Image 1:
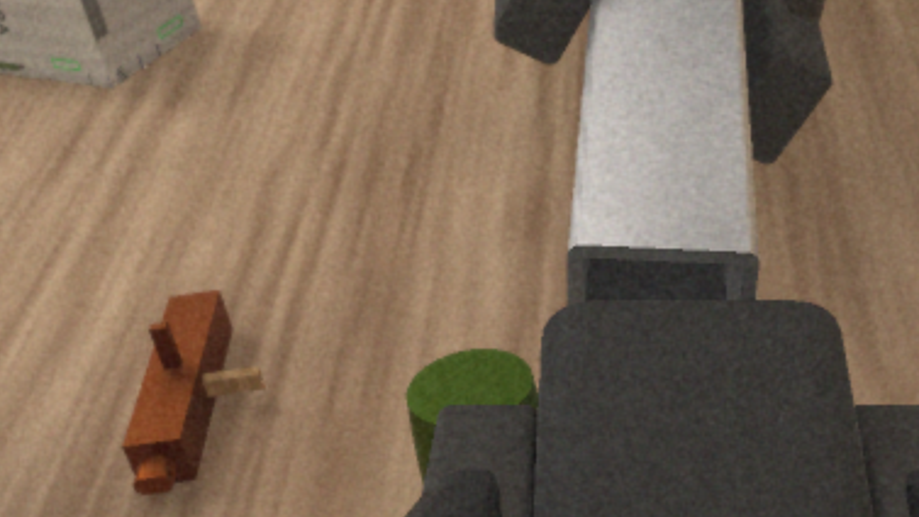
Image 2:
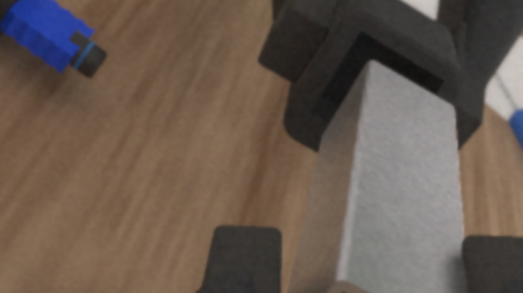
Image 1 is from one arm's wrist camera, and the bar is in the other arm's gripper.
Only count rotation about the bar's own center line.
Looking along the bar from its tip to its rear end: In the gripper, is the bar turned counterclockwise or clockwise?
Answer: Counterclockwise
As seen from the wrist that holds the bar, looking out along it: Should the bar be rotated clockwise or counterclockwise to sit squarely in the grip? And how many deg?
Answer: Counterclockwise, 27°
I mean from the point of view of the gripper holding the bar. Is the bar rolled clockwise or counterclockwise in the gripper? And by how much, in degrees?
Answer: Clockwise, 27°
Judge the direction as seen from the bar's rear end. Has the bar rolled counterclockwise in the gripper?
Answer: No
